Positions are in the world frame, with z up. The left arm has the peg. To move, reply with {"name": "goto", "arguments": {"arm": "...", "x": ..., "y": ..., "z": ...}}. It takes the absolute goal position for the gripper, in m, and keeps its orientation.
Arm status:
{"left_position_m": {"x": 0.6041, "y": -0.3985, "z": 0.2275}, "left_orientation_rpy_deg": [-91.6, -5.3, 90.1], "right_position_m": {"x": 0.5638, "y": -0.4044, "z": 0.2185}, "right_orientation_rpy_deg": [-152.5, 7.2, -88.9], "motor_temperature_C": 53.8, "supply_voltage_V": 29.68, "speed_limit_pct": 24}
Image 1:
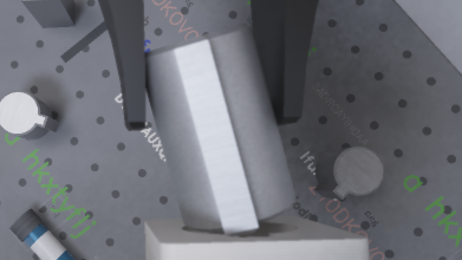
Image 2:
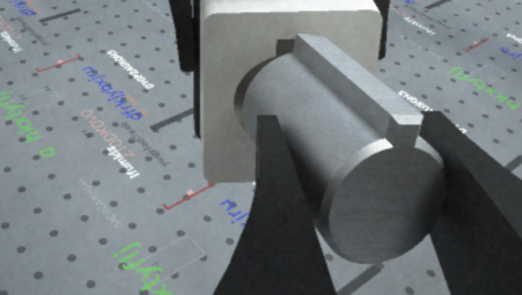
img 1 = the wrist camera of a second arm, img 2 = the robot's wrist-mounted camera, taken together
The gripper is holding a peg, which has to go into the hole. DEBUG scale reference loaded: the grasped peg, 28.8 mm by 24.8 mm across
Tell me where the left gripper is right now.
{"x": 0.6041, "y": -0.3985, "z": 0.2275}
